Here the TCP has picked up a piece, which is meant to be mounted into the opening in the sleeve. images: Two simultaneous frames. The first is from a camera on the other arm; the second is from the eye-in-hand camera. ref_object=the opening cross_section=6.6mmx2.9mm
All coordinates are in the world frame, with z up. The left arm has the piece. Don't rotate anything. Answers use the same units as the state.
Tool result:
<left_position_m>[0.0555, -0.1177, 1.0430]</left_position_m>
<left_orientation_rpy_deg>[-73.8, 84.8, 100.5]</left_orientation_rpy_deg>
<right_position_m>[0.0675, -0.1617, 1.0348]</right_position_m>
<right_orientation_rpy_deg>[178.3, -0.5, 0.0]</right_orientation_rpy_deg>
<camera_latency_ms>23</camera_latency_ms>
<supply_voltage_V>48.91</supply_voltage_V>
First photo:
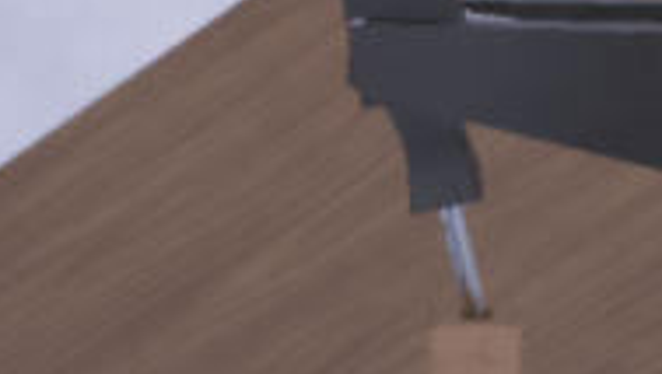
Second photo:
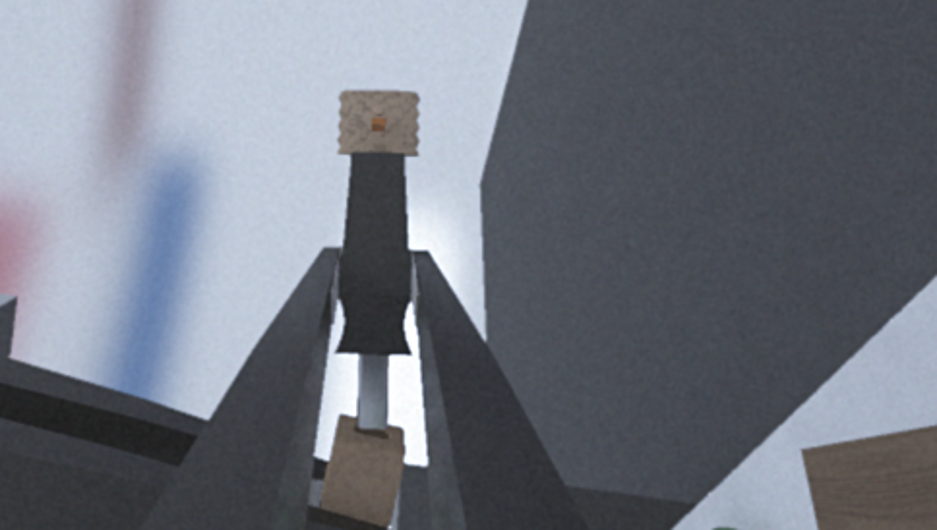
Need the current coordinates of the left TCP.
[0.0555, -0.1177, 1.0430]
